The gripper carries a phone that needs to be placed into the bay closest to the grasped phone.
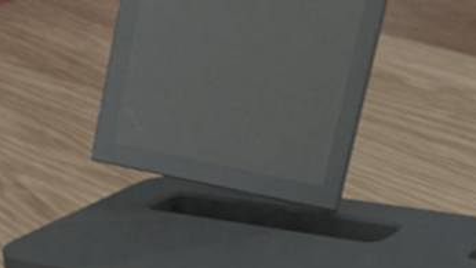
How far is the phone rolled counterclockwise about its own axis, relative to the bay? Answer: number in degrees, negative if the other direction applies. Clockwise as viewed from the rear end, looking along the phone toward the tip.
28

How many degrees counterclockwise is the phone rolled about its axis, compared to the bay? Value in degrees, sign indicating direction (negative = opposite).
28

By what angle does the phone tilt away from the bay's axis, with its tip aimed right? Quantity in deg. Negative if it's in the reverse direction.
-14

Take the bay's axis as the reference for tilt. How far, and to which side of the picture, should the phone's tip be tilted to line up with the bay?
14° to the right

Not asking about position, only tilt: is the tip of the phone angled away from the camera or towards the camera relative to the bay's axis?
towards

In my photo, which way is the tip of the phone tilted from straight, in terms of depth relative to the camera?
Toward the camera

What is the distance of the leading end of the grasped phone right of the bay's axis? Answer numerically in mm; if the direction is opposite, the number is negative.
-12

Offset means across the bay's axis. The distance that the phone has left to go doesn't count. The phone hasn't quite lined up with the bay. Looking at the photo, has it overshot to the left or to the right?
It has overshot to the left.

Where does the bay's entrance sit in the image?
(269, 215)

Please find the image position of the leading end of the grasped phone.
(214, 182)

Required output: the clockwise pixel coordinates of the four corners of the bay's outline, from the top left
(143, 207), (175, 191), (405, 224), (375, 242)

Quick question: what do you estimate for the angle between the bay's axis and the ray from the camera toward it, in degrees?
72°

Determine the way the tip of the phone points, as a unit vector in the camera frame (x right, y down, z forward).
[-0.18, 0.94, 0.30]

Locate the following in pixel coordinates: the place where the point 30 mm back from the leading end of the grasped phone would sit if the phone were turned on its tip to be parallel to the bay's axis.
(208, 48)

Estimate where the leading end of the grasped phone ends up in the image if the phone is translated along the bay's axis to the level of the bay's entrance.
(215, 218)
